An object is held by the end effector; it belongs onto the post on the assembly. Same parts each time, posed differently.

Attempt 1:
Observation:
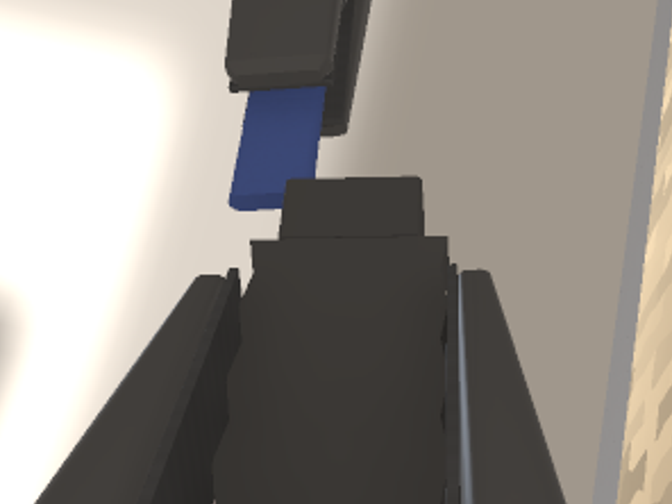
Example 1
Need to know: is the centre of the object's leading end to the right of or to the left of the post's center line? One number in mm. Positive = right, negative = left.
11.1

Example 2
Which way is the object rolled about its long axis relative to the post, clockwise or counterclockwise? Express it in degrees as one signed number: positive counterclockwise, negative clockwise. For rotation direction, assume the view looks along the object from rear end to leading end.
-4

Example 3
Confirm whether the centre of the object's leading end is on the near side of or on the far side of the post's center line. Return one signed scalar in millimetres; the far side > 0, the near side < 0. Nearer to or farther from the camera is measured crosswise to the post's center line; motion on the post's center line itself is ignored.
-2.4

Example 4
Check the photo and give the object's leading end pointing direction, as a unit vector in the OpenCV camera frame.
[-0.01, -0.70, 0.71]

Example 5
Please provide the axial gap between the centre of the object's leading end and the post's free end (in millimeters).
0.2 mm

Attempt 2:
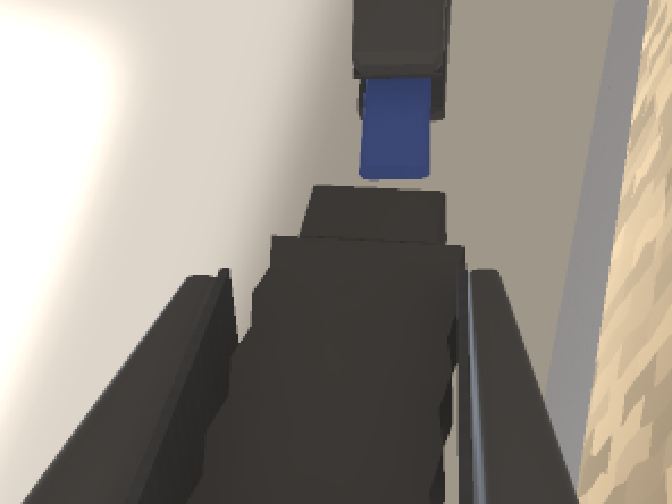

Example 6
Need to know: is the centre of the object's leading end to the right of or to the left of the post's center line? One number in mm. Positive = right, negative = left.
-1.6

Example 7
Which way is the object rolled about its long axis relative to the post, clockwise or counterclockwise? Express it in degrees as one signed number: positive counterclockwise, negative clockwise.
0

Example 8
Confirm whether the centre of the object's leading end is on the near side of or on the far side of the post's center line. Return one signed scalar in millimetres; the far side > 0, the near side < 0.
-13.7

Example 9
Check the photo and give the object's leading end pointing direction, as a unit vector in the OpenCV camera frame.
[0.09, -0.59, 0.80]

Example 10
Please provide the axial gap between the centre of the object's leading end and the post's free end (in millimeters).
18.4 mm

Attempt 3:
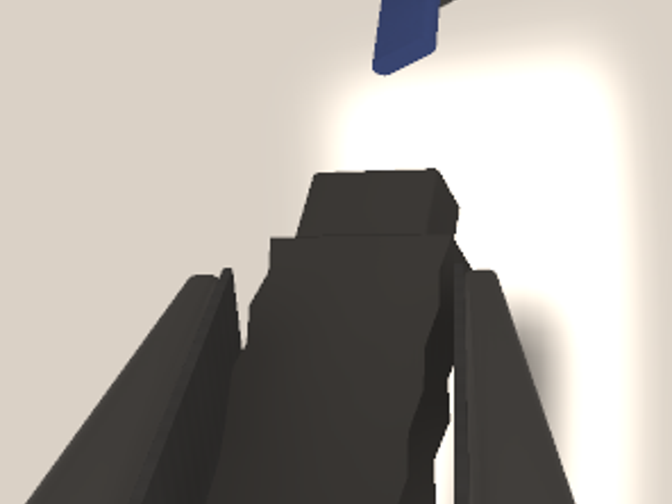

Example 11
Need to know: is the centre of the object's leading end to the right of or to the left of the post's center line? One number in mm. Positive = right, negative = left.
-0.2

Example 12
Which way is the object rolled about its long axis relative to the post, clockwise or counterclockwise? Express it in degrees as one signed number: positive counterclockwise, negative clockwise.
-20

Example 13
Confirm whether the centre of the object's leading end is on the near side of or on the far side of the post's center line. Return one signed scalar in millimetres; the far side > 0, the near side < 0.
0.0

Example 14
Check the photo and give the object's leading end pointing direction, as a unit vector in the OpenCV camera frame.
[0.16, -0.78, 0.60]

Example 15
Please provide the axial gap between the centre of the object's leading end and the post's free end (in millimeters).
23.9 mm

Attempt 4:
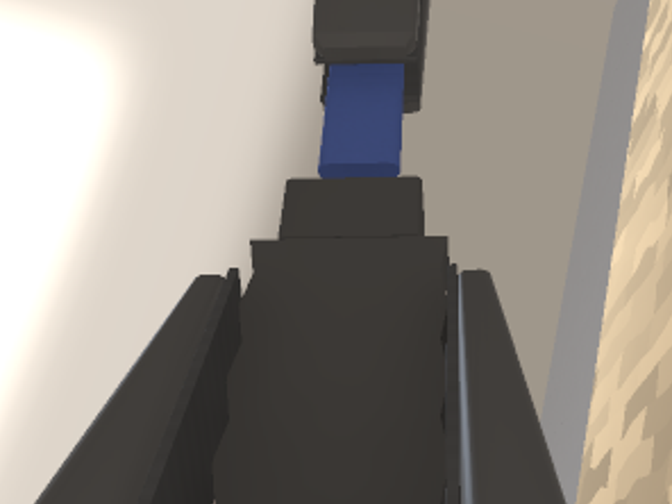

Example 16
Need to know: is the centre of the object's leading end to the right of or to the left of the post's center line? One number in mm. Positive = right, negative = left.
0.0

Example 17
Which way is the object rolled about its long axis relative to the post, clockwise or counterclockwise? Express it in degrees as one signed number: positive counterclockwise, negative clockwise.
0

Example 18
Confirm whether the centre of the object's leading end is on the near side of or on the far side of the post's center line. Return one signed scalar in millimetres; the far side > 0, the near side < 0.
0.0

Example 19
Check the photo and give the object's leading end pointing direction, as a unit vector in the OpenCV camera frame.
[-0.01, -0.70, 0.71]

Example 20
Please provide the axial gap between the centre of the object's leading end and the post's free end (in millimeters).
4.8 mm

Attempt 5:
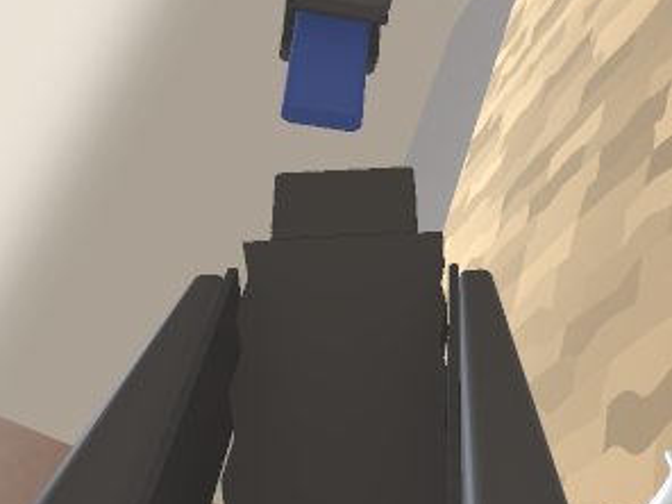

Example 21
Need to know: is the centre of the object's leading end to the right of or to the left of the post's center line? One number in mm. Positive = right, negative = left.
4.4

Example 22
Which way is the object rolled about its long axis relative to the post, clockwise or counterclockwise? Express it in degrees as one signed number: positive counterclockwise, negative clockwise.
14

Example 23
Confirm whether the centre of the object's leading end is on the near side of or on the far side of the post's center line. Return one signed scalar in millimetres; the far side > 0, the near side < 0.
0.5

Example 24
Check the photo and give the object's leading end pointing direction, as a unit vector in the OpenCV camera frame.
[-0.05, -0.79, 0.61]

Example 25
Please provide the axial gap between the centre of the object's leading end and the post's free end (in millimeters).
11.2 mm

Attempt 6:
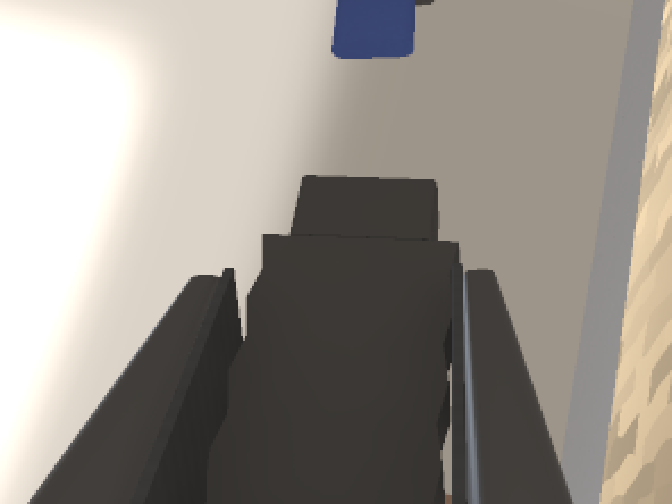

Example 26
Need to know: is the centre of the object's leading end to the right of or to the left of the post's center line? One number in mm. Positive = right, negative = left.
1.2

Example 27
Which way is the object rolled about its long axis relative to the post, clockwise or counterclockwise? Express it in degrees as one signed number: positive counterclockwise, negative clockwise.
-2

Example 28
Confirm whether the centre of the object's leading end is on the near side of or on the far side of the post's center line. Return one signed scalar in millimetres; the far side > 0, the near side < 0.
11.7

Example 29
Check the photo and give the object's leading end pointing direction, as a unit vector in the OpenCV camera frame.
[0.06, -0.70, 0.71]

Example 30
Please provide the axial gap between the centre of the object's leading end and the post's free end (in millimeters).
16.2 mm

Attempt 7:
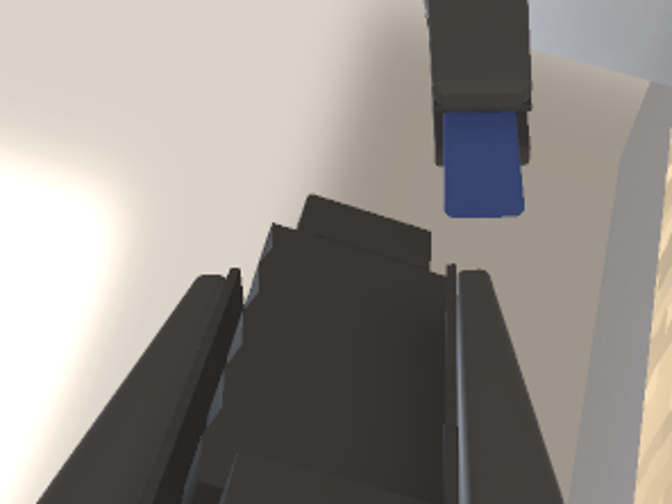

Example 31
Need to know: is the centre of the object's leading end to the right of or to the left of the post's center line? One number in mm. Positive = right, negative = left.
-16.7

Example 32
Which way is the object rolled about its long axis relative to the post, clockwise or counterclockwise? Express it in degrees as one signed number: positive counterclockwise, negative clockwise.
-21

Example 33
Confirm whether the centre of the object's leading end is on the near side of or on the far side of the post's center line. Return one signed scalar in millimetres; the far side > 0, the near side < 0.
2.1

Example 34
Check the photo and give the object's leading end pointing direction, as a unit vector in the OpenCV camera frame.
[0.00, -0.38, 0.92]

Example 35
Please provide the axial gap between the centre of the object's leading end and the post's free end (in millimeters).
4.5 mm

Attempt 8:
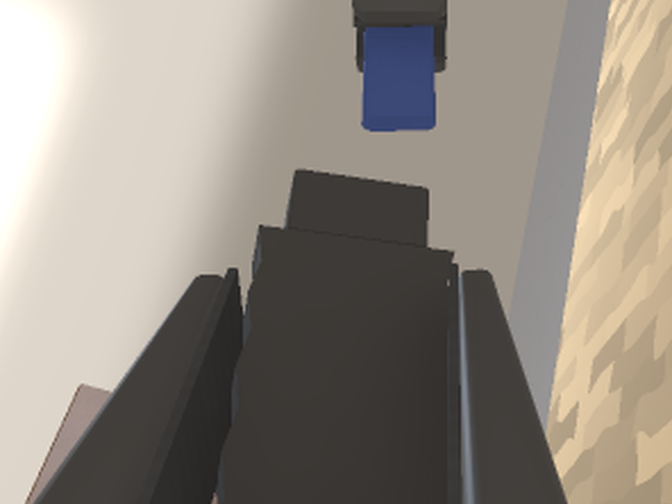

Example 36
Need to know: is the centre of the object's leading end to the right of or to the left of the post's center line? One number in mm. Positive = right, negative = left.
-5.6

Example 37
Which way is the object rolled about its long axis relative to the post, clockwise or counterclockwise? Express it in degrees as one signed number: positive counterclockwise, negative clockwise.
-13

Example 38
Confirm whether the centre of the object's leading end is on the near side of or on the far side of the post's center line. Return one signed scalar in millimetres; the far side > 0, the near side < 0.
-6.0

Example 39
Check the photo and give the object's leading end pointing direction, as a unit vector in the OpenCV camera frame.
[-0.01, -0.70, 0.71]

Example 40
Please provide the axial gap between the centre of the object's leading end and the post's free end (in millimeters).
18.5 mm
